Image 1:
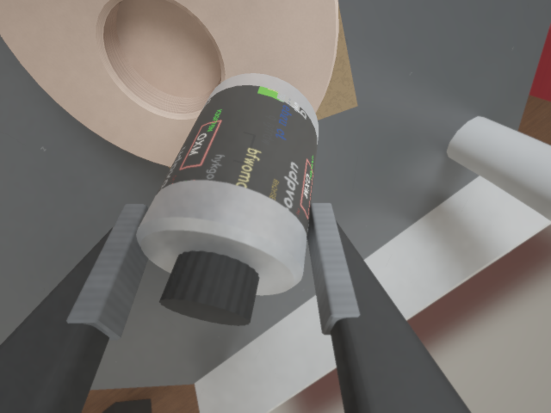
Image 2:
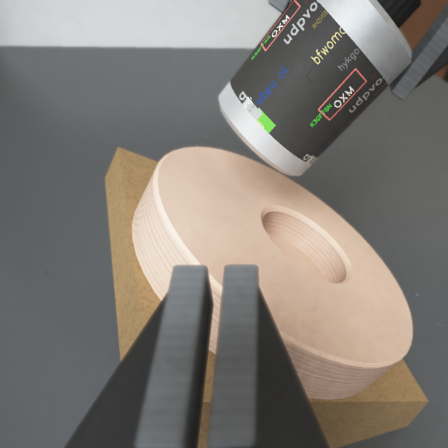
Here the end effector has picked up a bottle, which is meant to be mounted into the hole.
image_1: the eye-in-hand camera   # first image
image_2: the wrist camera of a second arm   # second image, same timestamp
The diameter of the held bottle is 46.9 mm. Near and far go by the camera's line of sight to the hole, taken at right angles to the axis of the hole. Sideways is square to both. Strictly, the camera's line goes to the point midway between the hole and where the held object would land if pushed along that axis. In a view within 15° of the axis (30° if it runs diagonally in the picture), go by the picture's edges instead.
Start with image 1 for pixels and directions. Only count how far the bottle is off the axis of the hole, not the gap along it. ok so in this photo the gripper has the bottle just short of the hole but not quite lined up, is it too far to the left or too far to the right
too far to the right

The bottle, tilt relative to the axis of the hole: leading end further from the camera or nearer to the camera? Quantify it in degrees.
nearer, 4 degrees

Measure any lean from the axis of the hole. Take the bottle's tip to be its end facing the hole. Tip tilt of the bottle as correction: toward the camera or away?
As correction, the tip should be tilted 4° away from the camera.

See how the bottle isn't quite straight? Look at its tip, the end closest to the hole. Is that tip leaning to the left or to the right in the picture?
Right

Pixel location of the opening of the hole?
(164, 67)

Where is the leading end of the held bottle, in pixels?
(262, 127)

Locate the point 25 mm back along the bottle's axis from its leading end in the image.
(248, 171)

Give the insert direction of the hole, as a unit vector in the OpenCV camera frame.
[0.01, -0.82, 0.57]

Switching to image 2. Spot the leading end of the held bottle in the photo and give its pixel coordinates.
(259, 138)

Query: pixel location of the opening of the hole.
(308, 242)

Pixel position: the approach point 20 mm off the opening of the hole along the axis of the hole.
(334, 209)

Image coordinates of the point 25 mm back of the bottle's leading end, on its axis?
(300, 92)

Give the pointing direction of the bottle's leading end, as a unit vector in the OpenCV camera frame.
[-0.68, 0.60, 0.43]

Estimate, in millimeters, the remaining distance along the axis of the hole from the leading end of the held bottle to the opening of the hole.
24.8 mm

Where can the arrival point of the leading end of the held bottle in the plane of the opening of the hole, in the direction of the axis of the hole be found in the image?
(231, 184)

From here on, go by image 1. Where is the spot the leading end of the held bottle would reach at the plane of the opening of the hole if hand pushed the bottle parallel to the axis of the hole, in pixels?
(263, 94)

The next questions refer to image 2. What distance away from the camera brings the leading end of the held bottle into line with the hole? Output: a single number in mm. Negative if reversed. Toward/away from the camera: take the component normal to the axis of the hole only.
-2.4

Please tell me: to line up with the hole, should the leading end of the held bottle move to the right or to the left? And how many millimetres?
right, 44.4 mm

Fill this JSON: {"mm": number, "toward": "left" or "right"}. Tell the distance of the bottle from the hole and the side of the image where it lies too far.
{"mm": 44.4, "toward": "left"}
